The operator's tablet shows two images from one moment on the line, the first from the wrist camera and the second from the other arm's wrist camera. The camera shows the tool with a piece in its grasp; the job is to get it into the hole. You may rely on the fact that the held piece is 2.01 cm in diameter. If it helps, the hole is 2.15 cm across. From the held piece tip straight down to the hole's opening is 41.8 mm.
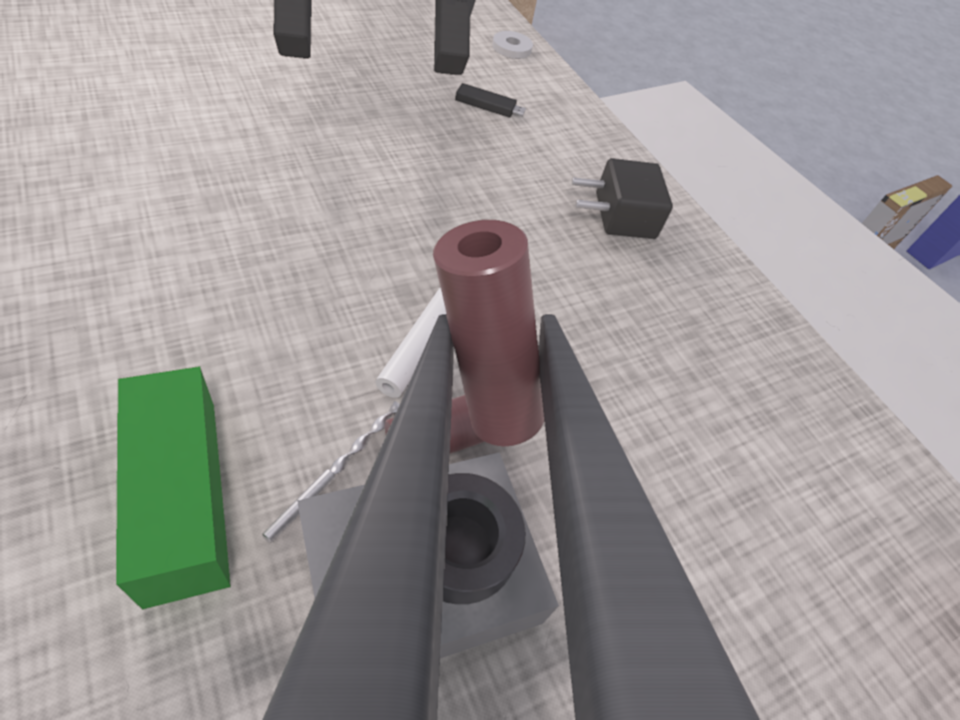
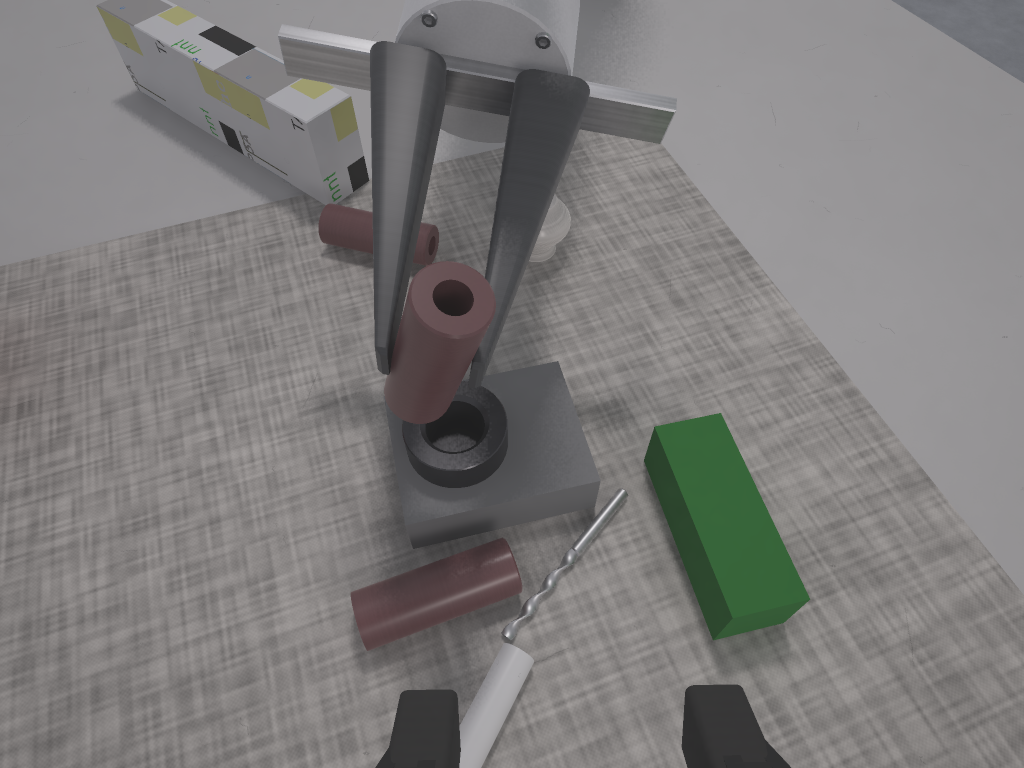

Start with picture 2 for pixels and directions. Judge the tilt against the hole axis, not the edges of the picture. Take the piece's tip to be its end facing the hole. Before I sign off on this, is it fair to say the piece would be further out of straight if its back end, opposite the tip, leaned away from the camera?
No
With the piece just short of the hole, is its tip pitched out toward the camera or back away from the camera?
Back away from the camera
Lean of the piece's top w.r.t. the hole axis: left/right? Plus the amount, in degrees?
13° right
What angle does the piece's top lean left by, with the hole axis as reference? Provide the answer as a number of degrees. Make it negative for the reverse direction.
-13
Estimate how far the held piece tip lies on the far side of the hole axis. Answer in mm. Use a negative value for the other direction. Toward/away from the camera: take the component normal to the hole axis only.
-13
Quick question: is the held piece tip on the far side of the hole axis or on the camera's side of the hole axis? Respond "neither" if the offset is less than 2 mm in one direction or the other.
Camera's side
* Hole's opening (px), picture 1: (465, 528)
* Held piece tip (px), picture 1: (507, 416)
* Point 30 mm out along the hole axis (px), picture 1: (480, 486)
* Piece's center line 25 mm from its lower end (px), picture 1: (496, 349)
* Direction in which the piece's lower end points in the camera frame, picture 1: [0.14, 0.71, 0.69]
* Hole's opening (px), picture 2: (454, 423)
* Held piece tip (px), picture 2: (418, 392)
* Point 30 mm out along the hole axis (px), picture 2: (447, 374)
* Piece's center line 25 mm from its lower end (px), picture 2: (431, 355)
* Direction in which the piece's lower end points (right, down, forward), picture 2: [-0.26, 0.40, 0.88]
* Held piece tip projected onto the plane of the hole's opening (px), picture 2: (432, 459)
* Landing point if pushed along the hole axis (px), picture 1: (483, 483)
